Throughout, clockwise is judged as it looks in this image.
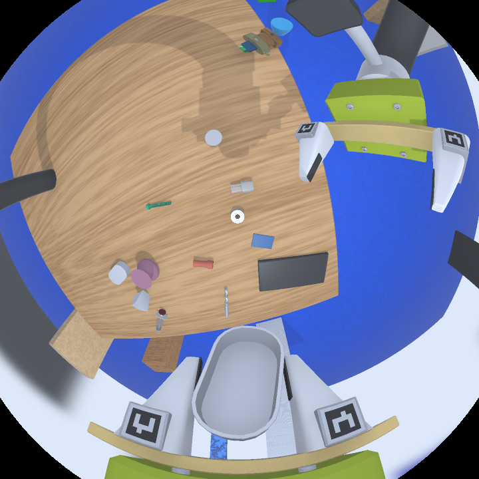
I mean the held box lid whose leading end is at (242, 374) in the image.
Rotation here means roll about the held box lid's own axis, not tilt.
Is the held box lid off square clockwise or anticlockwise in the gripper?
Clockwise

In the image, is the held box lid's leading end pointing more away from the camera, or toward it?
Toward
